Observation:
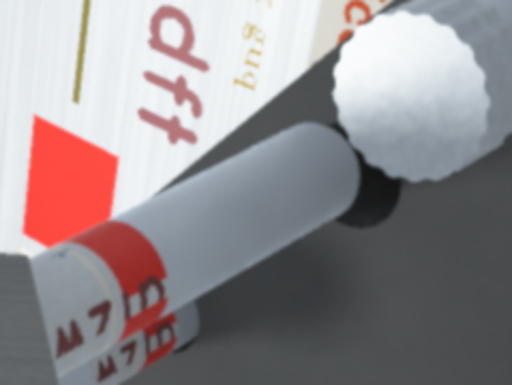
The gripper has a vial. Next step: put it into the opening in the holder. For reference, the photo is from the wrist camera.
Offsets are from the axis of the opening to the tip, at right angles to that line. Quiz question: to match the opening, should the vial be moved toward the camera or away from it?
Away from it

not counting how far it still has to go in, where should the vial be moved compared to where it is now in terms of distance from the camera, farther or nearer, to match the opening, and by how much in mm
farther, 1 mm

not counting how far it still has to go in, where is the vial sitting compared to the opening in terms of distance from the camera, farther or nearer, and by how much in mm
nearer, 1 mm

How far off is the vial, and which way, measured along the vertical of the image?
2 mm toward the top

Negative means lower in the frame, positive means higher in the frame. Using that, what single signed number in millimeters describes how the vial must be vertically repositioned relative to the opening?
-2 mm

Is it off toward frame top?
Yes
